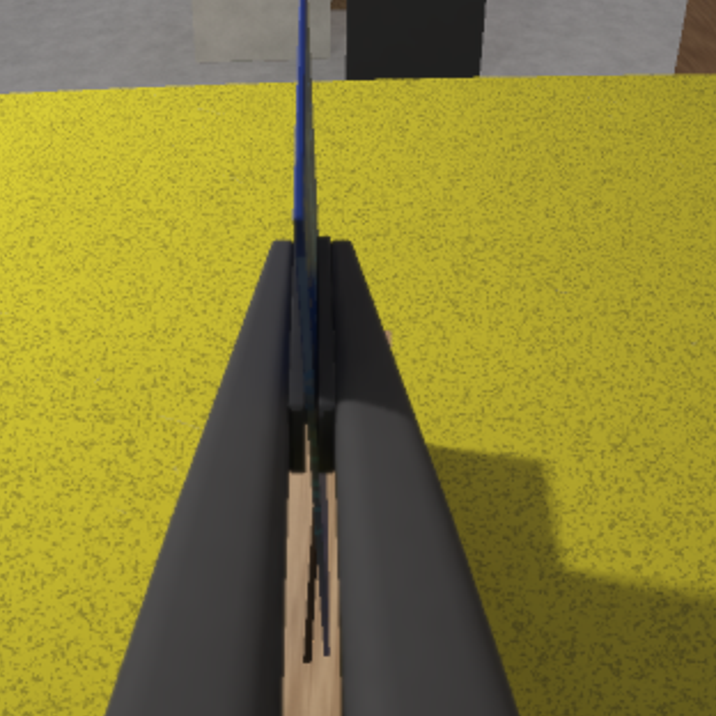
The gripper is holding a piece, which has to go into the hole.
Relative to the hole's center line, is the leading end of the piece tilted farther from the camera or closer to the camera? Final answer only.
Farther
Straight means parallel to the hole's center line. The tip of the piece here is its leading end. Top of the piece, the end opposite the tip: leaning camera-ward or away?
Camera-ward
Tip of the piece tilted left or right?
Right
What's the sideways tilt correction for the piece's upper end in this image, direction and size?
Right, 2°
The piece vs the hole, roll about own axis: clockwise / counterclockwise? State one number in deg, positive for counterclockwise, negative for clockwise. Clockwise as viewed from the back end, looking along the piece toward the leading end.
3
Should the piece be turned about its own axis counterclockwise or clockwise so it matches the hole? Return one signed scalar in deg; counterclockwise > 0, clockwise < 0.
-3
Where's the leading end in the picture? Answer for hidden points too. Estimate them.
x=325, y=514
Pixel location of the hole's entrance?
x=315, y=526
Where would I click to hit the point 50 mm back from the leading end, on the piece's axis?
x=314, y=308
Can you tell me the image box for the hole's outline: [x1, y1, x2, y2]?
[303, 417, 324, 657]
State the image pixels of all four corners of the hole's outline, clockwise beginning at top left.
x=317, y=417, x=324, y=418, x=311, y=657, x=303, y=657
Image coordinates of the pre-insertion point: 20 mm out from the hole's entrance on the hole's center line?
x=314, y=455
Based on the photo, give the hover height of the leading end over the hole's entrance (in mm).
3.7 mm
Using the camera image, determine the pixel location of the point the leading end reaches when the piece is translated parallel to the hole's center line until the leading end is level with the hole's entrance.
x=325, y=526
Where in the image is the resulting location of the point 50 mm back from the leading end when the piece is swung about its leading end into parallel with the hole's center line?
x=327, y=294
